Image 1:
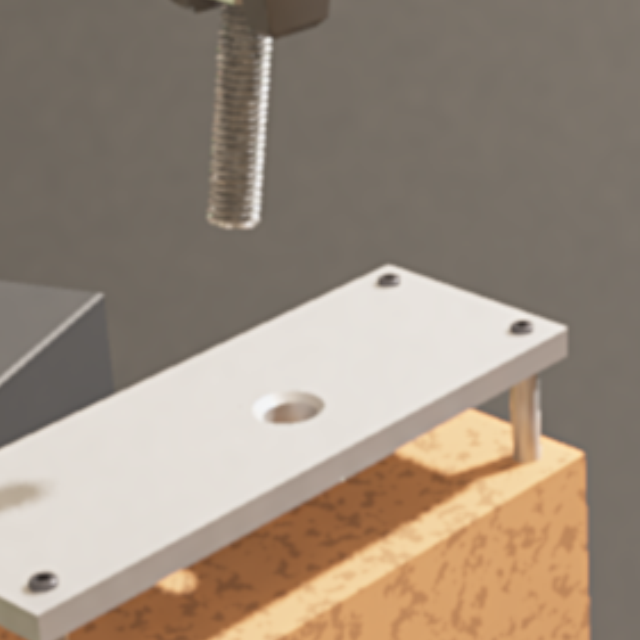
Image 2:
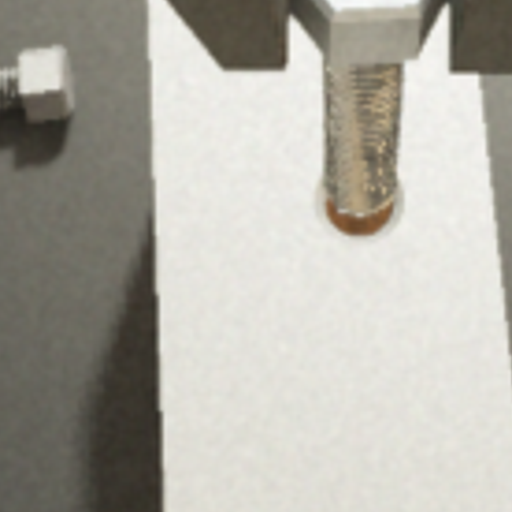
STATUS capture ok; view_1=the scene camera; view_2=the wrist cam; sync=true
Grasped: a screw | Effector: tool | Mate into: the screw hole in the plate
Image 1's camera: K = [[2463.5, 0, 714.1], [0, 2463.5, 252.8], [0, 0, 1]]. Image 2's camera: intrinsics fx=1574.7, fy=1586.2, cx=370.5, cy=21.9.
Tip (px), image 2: [360, 182]
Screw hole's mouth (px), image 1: [289, 407]
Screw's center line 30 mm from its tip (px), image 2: [366, 36]
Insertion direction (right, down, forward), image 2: [-0.01, 0.37, 0.93]

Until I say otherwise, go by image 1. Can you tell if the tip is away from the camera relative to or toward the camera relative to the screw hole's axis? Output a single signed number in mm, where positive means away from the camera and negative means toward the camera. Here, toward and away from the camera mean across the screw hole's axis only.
-4.9

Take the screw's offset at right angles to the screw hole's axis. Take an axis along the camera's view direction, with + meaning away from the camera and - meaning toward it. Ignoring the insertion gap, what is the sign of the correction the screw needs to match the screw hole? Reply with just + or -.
+
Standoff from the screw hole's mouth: 36.0 mm
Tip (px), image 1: [232, 220]
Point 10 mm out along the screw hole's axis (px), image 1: [284, 352]

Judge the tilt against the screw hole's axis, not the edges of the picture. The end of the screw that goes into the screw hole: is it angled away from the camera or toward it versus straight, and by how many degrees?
Toward the camera, 5°
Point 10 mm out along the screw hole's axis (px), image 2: [359, 178]
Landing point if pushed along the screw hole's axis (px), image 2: [360, 262]
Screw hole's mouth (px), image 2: [359, 200]
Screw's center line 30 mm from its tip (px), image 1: [245, 32]
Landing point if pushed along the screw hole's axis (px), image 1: [250, 425]

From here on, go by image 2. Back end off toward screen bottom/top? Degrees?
Toward screen top, 9°
